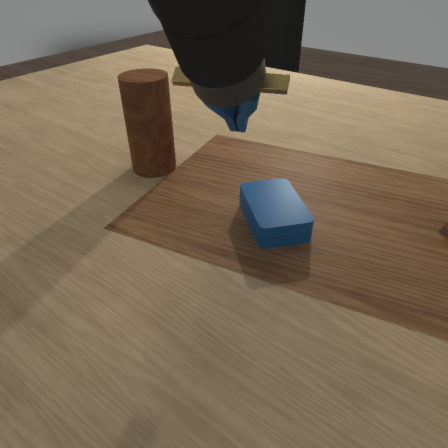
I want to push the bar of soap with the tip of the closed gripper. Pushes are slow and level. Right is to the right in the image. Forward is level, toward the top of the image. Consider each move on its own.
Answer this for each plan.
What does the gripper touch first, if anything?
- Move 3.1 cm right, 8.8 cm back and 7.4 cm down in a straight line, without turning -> Nothing
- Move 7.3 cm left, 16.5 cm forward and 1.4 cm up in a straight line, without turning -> Nothing
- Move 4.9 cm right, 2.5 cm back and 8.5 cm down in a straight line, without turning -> The bar of soap
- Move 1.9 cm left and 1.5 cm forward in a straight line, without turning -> Nothing
